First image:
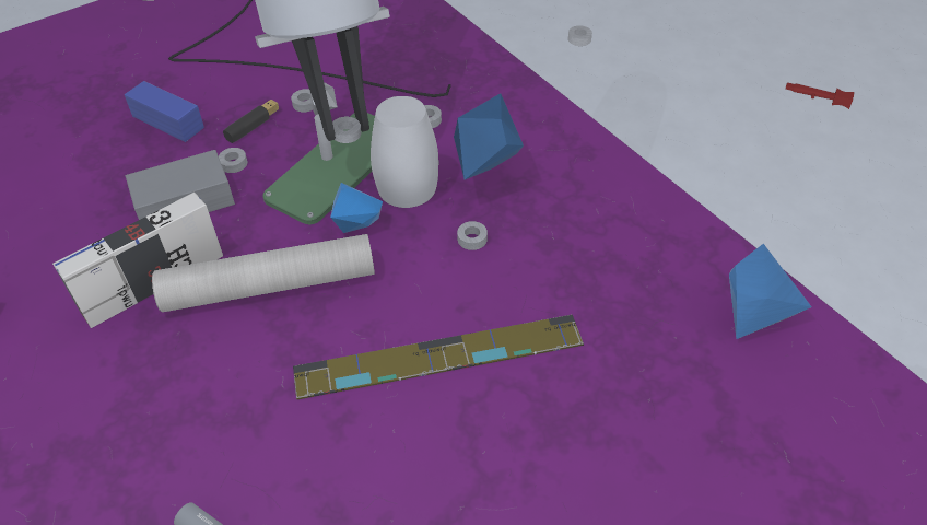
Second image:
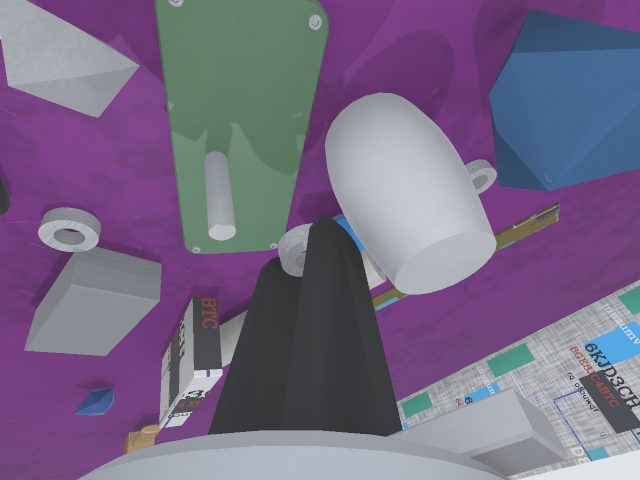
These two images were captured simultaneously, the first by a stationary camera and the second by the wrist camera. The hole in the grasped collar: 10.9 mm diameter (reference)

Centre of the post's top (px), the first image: [320, 117]
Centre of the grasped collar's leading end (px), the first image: [346, 134]
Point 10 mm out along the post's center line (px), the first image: [318, 106]
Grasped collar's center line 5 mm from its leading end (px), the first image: [346, 128]
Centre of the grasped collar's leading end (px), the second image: [305, 243]
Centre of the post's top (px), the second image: [222, 231]
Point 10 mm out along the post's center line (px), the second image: [224, 255]
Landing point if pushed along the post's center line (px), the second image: [304, 239]
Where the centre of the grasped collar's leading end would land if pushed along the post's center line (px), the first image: [346, 136]
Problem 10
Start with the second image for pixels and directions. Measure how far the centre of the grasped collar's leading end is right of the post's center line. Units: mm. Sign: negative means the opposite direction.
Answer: 27.2
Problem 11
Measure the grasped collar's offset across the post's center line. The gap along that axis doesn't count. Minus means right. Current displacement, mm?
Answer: -27.2 mm
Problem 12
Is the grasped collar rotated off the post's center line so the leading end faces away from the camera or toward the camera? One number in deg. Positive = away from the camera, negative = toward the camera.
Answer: 2.4
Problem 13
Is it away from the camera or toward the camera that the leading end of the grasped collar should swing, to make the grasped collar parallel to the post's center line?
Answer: Toward
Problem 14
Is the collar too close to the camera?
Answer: No.
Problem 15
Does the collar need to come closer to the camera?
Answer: Yes.
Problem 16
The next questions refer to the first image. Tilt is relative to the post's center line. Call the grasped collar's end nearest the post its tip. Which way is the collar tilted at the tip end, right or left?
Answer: Left
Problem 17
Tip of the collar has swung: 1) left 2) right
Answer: 1
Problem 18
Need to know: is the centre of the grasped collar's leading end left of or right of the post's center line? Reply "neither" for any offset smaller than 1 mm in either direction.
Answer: Right
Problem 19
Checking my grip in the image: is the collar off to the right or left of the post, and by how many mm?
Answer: Right, 16.5 mm
